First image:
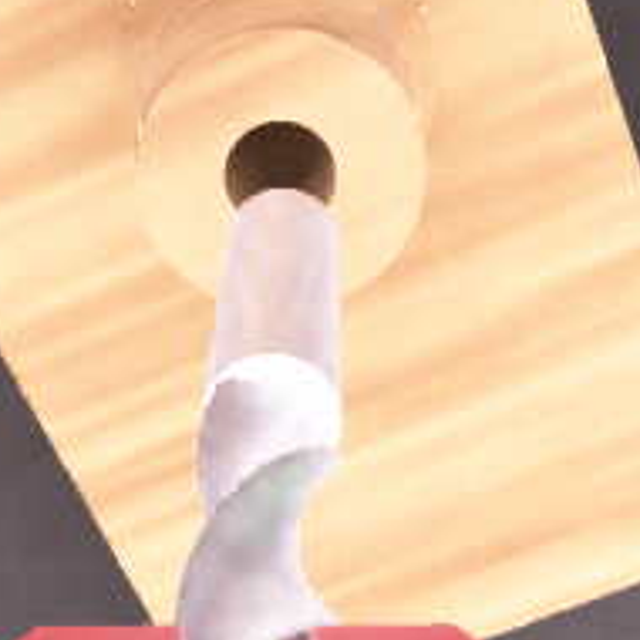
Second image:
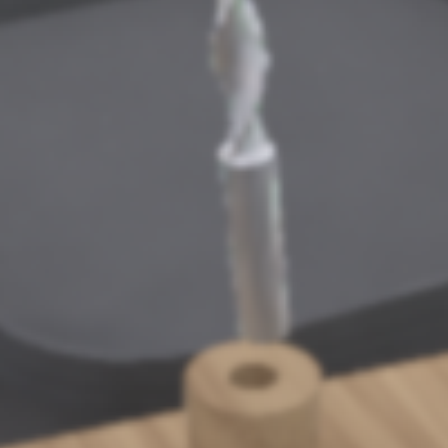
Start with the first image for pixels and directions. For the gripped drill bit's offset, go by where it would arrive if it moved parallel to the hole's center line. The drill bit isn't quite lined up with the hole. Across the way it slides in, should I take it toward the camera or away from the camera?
toward
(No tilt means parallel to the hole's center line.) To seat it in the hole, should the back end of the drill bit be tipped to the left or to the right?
right
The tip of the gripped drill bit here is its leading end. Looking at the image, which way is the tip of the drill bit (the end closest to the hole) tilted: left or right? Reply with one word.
right
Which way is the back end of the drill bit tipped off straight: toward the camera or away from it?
The back end is tipped toward the camera.
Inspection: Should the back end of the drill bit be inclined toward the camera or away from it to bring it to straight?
The back end should be inclined 5° away from the camera.
